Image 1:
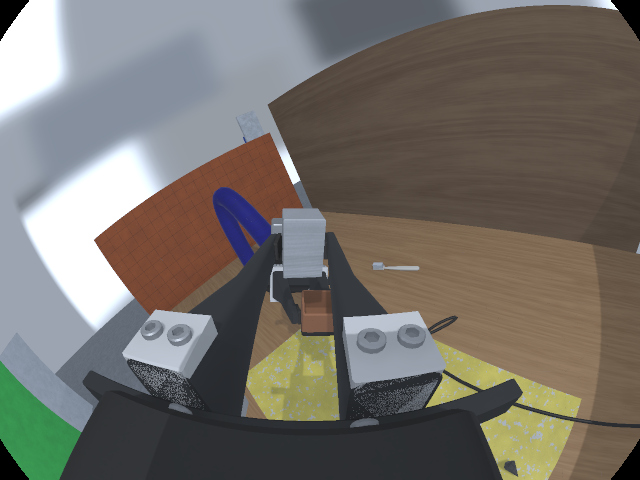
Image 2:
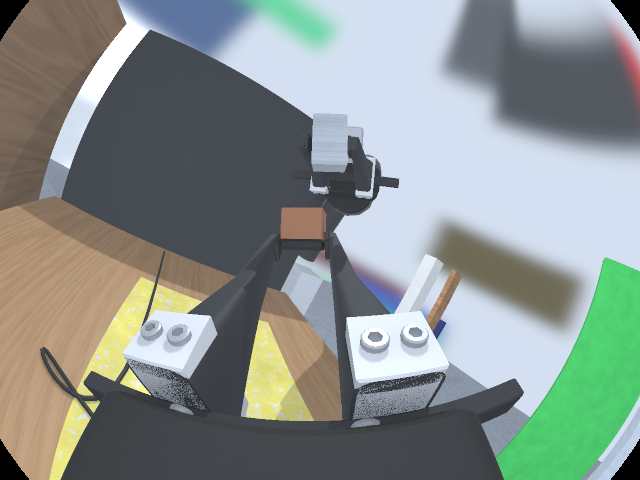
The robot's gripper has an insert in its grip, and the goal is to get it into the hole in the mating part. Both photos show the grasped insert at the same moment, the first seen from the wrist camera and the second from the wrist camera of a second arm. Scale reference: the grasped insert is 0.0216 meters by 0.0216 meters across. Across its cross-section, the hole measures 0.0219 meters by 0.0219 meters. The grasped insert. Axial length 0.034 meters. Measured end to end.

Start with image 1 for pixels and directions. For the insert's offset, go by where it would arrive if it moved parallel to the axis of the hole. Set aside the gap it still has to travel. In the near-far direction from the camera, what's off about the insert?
It's too near the camera.
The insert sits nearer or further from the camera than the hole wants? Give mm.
Nearer, 2.4 mm.
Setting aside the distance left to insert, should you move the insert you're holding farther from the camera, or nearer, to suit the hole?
Farther
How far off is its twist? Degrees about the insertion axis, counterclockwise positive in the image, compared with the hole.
+5
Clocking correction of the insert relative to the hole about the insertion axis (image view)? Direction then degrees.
CW 5 deg
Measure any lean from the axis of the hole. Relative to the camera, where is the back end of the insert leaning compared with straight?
Away from the camera
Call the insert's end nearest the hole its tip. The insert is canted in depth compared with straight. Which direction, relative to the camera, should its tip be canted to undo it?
Away from the camera
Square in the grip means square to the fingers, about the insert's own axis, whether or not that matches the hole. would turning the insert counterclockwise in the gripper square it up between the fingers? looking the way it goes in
no
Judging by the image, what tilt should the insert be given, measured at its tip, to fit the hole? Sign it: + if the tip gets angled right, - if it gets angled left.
-2°
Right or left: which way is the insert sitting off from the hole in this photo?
left
